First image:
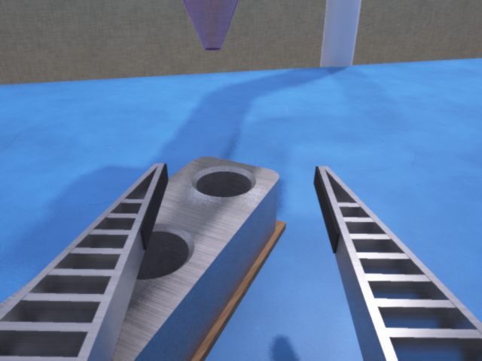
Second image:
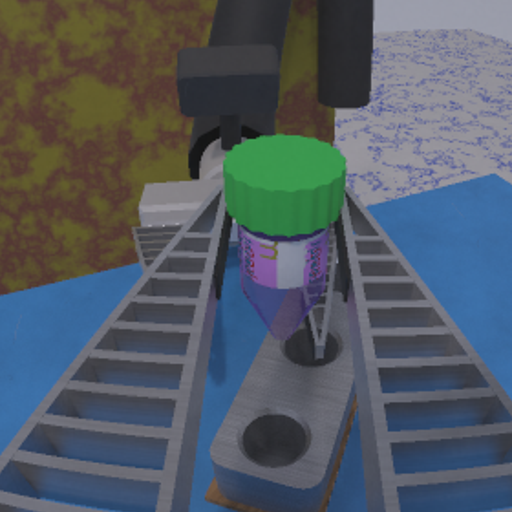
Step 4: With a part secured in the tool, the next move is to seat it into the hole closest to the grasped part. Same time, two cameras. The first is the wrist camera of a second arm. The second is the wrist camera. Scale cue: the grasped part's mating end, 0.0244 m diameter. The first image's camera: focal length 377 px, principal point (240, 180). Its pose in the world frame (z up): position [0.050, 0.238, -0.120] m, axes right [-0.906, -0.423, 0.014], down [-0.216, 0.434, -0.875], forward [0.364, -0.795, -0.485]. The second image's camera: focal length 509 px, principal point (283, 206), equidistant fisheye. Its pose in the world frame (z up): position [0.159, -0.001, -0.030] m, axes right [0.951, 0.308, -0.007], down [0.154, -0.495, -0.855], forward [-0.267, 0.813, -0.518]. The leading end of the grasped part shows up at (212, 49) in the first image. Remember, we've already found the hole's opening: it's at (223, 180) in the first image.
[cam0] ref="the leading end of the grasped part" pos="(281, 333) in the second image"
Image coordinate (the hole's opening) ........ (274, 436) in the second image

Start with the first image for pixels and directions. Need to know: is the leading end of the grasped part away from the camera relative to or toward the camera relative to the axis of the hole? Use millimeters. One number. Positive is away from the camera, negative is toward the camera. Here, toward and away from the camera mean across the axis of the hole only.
-1

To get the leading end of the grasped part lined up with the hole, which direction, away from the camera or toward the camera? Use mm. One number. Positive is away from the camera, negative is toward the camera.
1
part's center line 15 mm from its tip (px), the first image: (211, 5)
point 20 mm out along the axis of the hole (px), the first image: (223, 139)
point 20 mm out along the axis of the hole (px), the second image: (273, 407)
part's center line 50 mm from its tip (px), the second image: (284, 198)
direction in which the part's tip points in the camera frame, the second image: [-0.01, 0.84, 0.54]
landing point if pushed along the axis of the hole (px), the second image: (283, 432)
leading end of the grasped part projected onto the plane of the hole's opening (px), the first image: (215, 181)
